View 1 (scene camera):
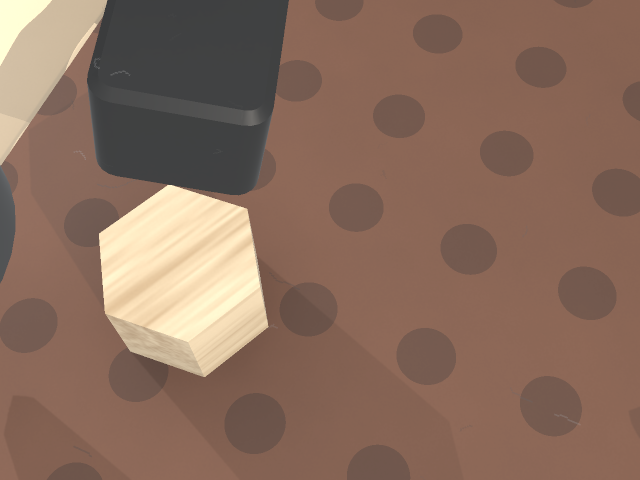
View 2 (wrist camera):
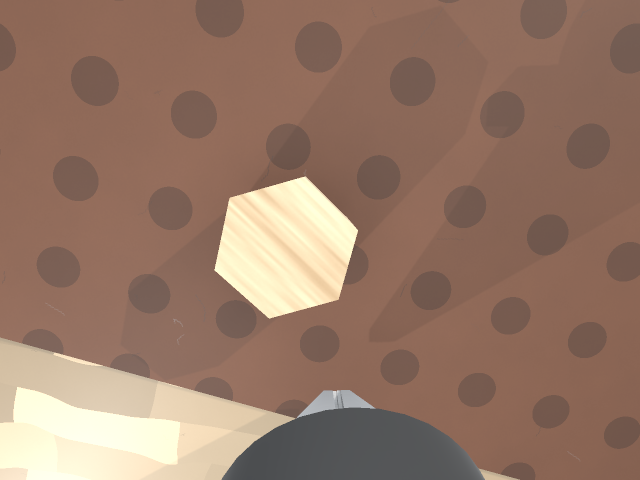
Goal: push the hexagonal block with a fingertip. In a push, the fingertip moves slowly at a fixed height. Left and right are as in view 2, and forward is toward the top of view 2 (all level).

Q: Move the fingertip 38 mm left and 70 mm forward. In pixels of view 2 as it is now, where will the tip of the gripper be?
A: (250, 251)

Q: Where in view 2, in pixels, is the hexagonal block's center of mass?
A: (289, 241)

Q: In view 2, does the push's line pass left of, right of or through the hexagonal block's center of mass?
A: Left of it

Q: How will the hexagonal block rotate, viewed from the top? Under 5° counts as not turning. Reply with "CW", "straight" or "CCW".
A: CW
